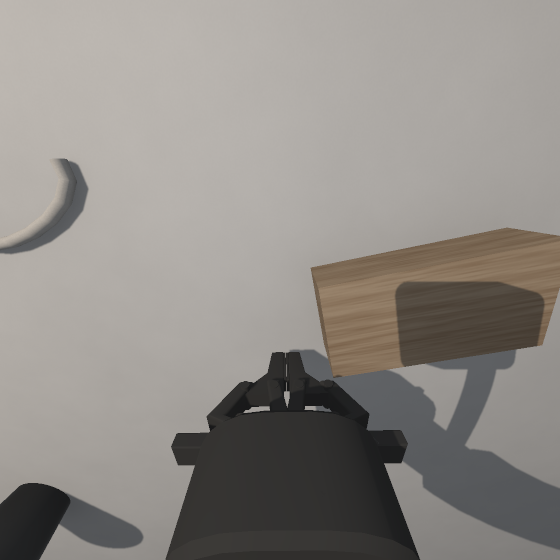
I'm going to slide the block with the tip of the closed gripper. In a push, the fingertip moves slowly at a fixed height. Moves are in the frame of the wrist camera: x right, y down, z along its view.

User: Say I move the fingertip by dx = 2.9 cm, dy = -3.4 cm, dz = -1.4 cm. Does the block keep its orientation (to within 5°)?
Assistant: No.
